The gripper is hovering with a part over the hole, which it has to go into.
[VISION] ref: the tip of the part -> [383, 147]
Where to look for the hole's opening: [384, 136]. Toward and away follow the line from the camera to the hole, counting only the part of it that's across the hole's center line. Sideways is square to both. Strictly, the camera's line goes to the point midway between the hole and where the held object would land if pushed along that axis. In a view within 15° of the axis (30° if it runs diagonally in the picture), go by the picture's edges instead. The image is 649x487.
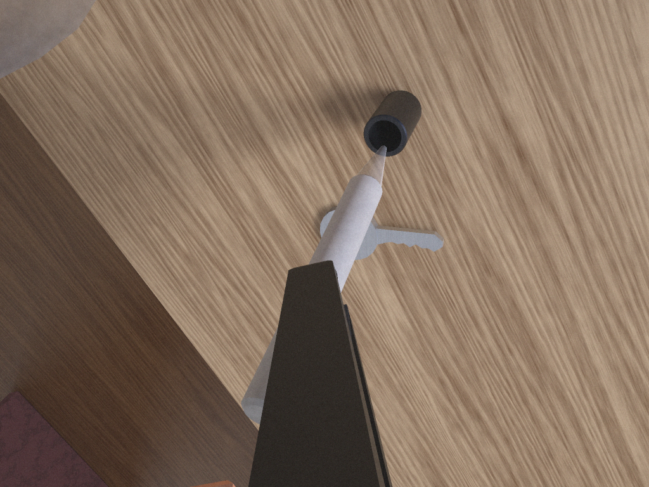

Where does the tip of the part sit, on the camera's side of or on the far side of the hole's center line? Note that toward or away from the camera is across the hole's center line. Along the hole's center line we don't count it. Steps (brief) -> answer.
Tip at [383, 147], hole at [384, 136]
Gap along the axis ≈ 2.1 mm
Pushed straight in, it lands at [385, 144]
Its miss has a component of 6.7 px away from the camera
Scale that way ≈ 3.01 px/mm
Offset = 6.7 / 3.01 = 2.2 mm
So: Far side

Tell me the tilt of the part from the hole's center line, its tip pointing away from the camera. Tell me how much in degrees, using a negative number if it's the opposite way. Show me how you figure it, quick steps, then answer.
Tip at [383, 147]
30 mm back along its center line: [354, 212]
If it were straight, that would be at [354, 195]
The difference has a component of 15.7 px away from the camera
At about 3.16 px/mm, that's 15.7 / 3.16 = 5.0 mm
Its back end leans asin(5.0 / 30) = 10° that way, so its tip points towards the camera
So: -10

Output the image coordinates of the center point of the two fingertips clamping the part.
[321, 293]

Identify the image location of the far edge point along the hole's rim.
[376, 149]

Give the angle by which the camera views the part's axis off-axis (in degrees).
38

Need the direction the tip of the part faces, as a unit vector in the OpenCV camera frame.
[0.33, -0.68, 0.66]

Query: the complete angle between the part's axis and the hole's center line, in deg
10
